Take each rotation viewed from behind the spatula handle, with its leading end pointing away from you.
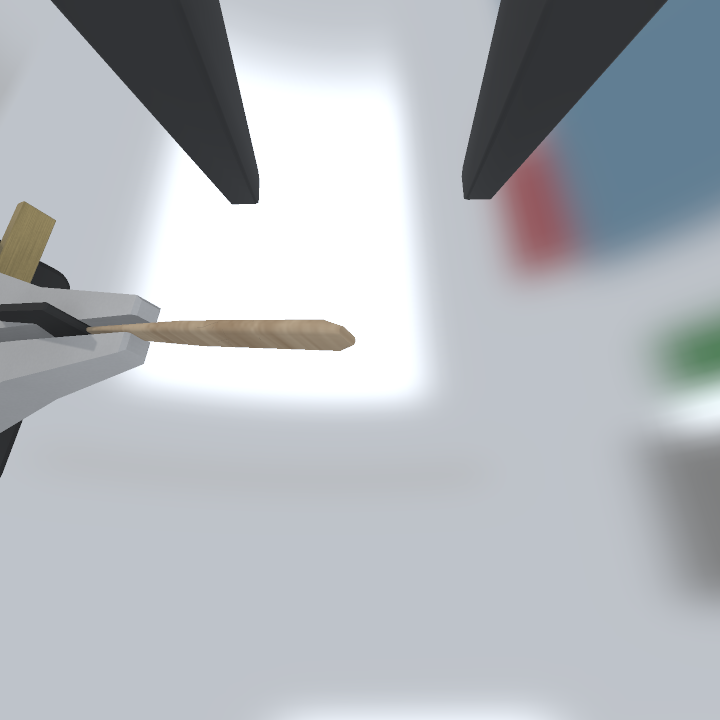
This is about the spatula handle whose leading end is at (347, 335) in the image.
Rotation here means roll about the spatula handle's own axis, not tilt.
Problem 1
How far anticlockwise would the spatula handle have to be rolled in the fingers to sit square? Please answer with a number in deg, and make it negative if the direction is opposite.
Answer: -4
